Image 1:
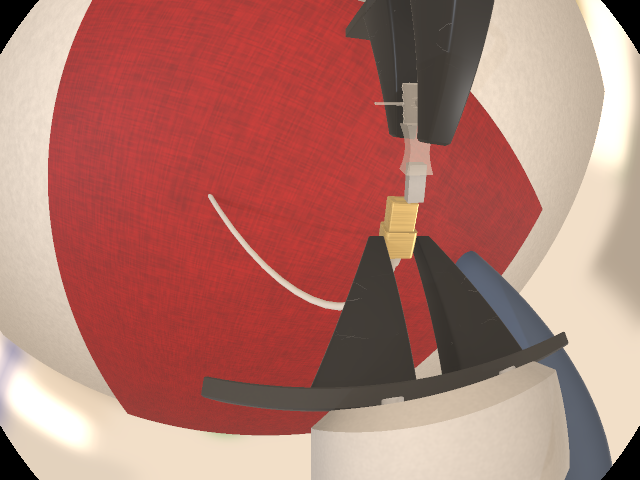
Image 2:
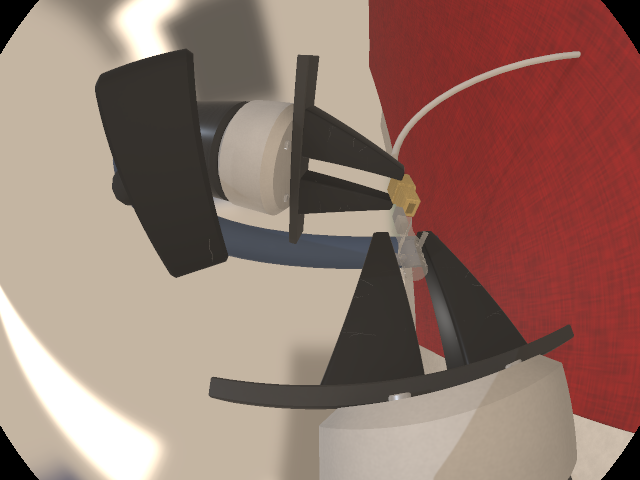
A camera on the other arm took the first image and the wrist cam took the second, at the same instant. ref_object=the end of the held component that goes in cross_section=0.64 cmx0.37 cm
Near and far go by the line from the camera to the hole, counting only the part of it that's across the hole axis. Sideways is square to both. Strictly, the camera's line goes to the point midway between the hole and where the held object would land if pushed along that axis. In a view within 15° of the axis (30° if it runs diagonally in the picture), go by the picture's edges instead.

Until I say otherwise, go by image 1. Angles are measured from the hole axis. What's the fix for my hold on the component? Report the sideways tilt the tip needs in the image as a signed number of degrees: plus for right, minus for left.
-3°

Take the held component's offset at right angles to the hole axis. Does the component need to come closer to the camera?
No.

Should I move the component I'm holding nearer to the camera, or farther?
I should move it farther.

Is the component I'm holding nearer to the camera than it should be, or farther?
It's nearer than it should be.

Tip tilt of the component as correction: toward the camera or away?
As correction, the tip should be tilted 7° toward the camera.

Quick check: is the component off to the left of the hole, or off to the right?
It's off to the right.

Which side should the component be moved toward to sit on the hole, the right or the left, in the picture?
left

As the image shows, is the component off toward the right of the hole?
Yes
